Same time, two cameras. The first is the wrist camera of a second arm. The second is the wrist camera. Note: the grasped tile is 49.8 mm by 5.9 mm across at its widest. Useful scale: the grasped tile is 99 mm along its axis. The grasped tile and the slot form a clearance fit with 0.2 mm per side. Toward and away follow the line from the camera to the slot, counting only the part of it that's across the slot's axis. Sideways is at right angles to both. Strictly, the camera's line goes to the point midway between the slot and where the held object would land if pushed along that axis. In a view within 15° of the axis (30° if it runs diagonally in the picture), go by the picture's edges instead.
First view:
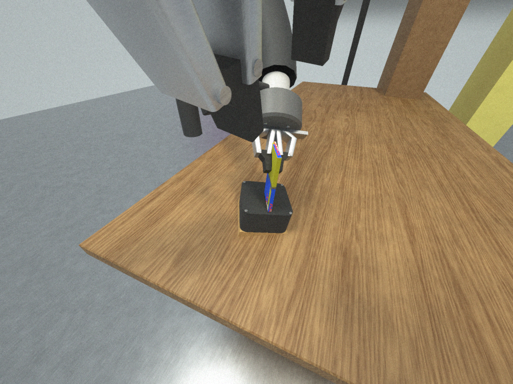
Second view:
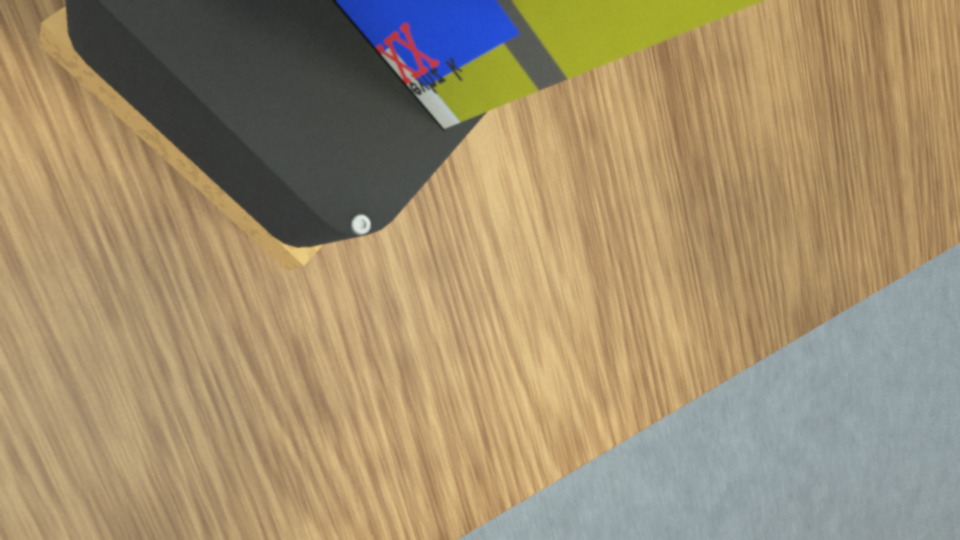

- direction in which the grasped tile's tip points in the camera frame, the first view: [-0.10, 0.77, 0.63]
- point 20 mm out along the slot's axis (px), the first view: x=269, y=192
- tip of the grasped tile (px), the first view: x=267, y=201

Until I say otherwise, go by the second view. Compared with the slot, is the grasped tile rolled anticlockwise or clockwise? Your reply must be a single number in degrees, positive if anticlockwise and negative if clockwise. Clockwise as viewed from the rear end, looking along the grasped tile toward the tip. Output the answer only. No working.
0
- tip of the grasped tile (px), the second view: x=386, y=43
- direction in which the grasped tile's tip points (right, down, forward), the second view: [-0.50, -0.01, 0.87]

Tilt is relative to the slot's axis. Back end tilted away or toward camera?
toward

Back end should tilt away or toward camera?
away
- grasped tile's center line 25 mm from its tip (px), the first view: x=269, y=190
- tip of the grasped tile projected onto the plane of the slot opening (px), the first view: x=267, y=201
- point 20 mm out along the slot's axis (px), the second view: x=423, y=12
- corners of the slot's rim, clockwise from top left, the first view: x=264, y=192, x=267, y=192, x=271, y=212, x=267, y=212
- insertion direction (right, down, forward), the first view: [-0.17, 0.77, 0.62]
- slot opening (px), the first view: x=267, y=201

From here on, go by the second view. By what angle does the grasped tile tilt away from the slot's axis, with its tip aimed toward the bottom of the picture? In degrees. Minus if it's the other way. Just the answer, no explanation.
0
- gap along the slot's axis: 0.000 m
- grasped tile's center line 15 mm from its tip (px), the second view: x=411, y=23
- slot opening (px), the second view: x=385, y=44
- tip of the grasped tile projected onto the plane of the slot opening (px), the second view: x=385, y=44

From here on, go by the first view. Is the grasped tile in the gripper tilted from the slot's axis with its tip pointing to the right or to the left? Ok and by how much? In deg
4° right
